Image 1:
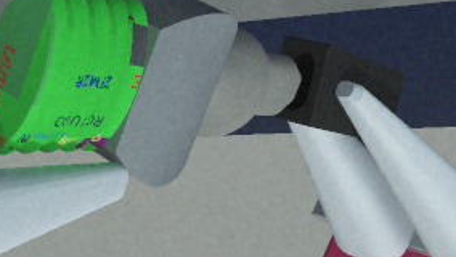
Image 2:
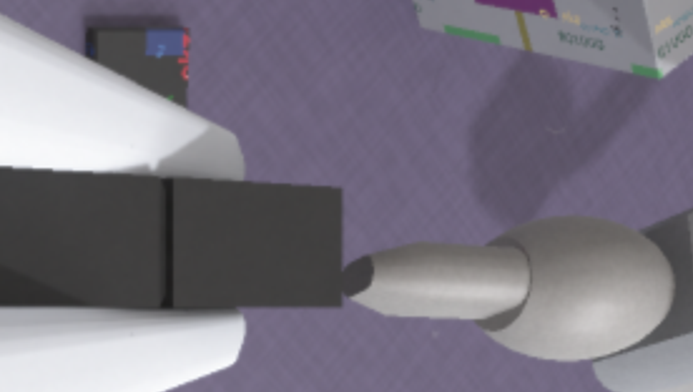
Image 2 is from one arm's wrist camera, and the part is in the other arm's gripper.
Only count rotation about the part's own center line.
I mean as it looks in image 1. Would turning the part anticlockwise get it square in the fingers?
yes
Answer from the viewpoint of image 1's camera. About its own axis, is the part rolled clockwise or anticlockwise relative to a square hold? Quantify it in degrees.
24.5° clockwise
